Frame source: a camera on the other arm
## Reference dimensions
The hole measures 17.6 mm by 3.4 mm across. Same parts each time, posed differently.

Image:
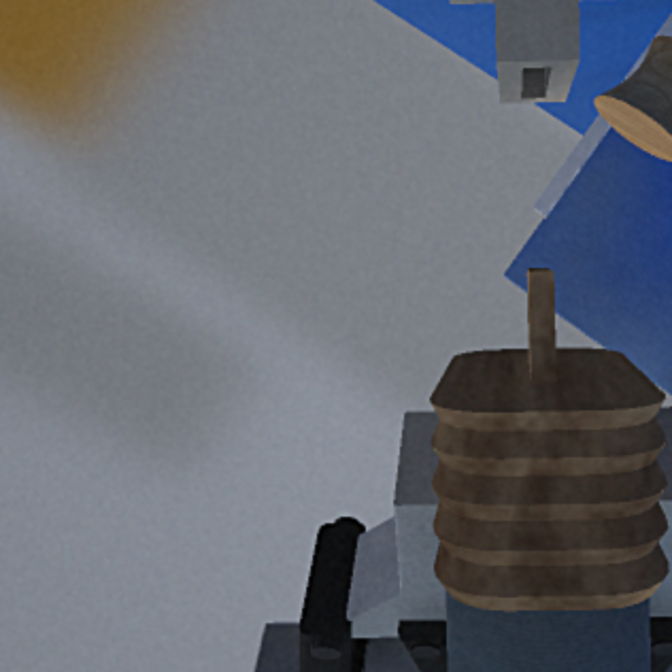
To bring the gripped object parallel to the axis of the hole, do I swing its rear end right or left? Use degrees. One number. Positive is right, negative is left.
0
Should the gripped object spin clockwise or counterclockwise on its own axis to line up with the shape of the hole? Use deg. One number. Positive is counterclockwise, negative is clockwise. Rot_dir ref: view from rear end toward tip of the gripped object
0
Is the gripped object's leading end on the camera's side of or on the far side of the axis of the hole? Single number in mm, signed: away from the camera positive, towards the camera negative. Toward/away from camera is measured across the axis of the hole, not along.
0.0
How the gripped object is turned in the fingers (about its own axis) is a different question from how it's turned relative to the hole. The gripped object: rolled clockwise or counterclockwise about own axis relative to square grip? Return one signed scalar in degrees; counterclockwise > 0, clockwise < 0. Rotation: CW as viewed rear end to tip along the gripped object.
0
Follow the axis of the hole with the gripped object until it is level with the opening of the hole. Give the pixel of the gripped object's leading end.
x=535, y=84

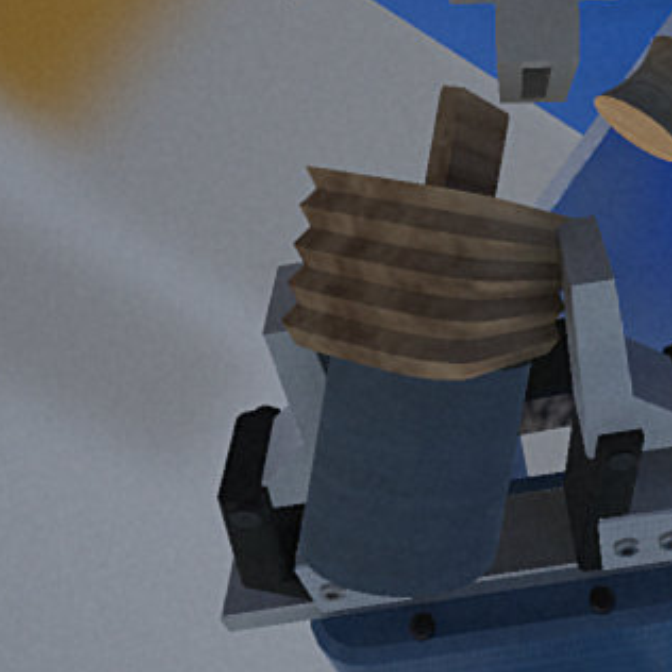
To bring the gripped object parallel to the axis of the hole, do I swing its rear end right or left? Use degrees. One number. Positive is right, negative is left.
+11
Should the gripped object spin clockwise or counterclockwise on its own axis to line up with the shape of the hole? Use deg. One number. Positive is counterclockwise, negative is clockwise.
-20
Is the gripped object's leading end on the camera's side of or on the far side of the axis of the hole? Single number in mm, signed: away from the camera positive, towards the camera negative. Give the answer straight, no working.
+5.4
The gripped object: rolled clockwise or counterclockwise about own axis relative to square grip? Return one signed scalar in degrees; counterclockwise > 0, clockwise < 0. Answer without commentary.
+21
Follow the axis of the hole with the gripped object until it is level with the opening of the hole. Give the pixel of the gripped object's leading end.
x=478, y=94

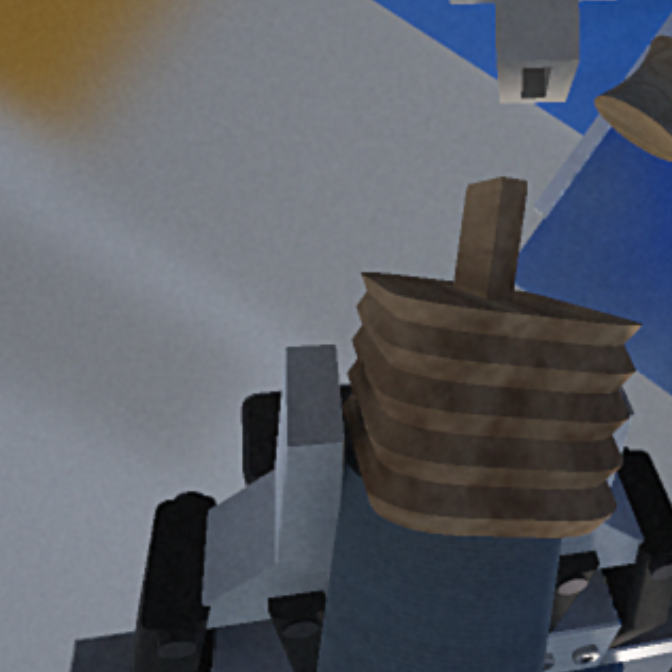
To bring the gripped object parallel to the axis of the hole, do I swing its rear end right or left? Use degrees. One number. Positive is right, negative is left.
+9
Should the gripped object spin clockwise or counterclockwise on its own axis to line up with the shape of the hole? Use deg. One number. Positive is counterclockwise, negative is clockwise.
+17
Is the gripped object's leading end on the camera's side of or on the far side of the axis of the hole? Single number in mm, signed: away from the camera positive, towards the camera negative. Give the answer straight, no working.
-7.6
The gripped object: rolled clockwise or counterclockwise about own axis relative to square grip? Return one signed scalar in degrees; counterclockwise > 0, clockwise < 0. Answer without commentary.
0
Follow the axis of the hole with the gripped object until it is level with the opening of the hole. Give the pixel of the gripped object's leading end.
x=492, y=71

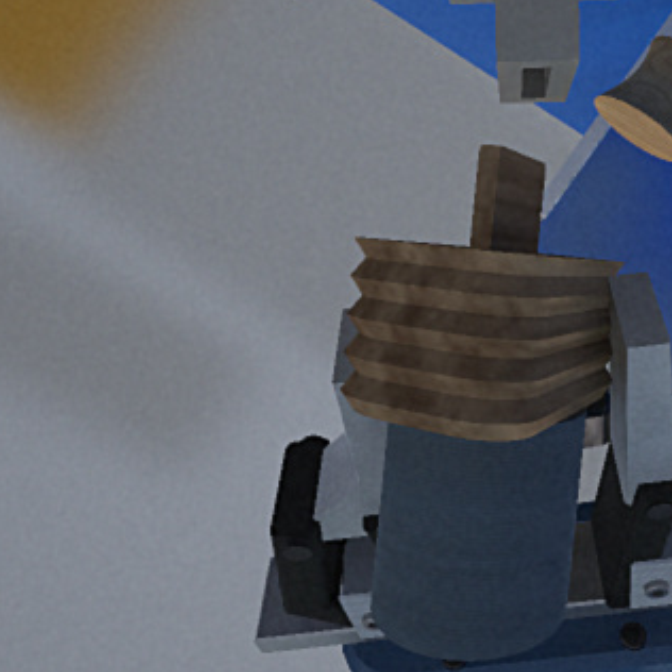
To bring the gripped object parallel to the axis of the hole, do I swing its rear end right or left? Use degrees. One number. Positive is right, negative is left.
+7
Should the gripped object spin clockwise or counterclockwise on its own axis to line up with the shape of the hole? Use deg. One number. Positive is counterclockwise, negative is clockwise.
-23
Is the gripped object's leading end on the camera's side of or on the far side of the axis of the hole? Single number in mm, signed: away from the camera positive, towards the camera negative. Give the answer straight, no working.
+6.4
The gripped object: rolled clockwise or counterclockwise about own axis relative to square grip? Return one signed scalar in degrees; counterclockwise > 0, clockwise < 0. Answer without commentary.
+23
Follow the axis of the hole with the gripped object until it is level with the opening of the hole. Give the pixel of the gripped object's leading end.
x=514, y=95

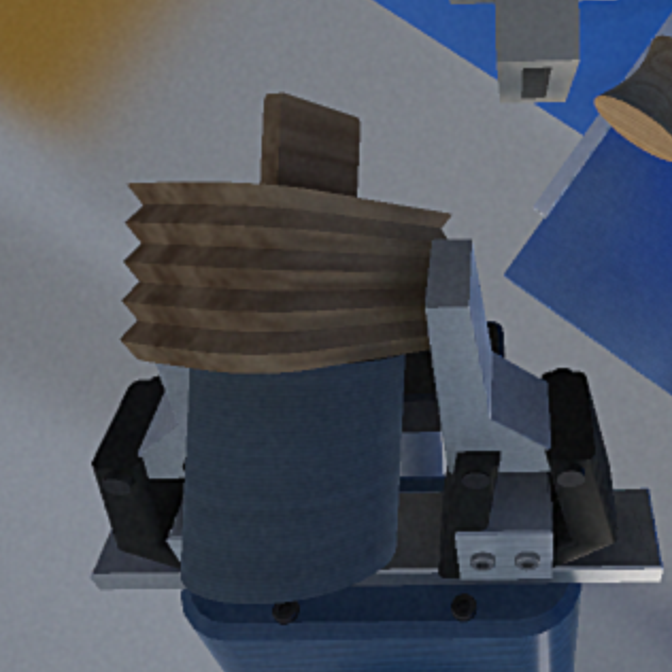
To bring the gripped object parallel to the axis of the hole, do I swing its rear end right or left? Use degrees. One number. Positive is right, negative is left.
+4
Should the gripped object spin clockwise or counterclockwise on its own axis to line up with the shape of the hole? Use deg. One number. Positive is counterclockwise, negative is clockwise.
-24
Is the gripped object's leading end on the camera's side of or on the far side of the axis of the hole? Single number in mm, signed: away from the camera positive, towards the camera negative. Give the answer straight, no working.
+10.9
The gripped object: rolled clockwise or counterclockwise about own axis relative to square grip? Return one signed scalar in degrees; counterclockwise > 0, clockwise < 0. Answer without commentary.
+24
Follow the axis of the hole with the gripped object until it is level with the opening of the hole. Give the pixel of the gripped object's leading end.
x=315, y=102

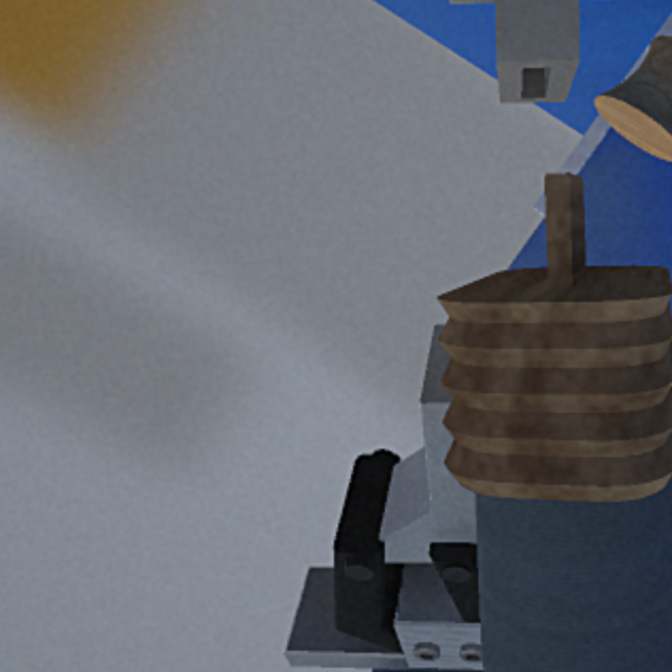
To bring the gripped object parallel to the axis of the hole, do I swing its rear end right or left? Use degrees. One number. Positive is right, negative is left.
-1
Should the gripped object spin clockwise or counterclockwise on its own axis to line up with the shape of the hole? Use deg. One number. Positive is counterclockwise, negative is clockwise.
-11
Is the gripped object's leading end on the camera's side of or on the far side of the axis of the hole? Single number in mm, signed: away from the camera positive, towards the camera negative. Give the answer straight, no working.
-0.6
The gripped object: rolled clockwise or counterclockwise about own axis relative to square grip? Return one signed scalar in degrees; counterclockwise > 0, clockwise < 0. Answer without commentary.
+6
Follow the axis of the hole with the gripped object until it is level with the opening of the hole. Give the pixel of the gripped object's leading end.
x=563, y=82

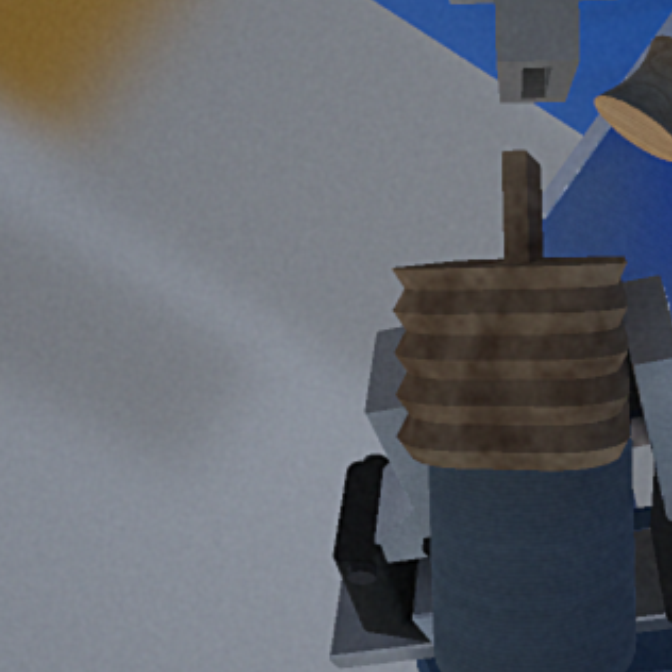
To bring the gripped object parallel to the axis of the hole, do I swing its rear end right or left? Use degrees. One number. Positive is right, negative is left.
0
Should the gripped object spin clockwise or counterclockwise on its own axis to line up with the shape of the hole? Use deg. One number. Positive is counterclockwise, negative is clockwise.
-8
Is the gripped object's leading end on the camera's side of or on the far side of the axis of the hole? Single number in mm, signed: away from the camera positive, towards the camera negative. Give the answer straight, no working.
0.0
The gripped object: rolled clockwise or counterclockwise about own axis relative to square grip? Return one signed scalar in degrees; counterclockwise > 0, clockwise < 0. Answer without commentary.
0
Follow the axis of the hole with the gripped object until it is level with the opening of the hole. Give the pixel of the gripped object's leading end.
x=521, y=84

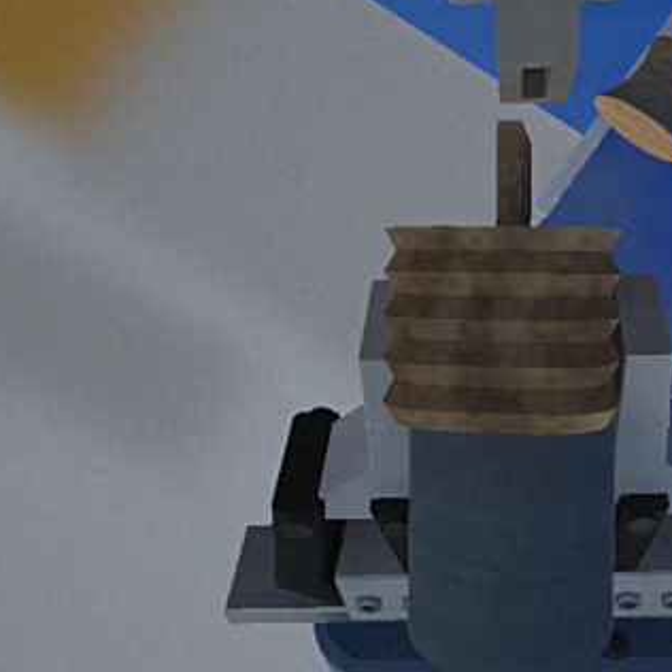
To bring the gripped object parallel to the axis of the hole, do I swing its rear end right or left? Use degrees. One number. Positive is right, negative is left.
+2
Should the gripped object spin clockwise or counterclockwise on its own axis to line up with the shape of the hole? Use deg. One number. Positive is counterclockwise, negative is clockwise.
-5
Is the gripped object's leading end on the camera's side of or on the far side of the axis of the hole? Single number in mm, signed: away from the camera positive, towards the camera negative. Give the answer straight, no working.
+0.1
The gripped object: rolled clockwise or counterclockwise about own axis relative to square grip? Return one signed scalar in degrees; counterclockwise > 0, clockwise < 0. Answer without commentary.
+5
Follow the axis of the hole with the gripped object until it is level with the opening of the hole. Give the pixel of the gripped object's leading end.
x=514, y=85
